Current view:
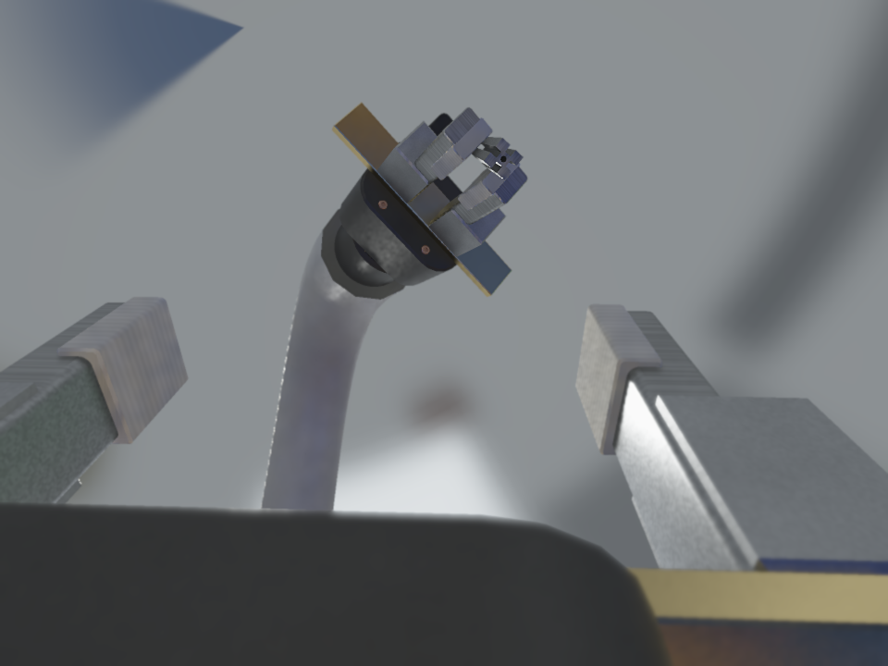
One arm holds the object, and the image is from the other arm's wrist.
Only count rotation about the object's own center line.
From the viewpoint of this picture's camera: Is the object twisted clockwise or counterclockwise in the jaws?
Counterclockwise
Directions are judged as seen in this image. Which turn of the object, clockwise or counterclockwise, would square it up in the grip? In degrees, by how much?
7.3° clockwise
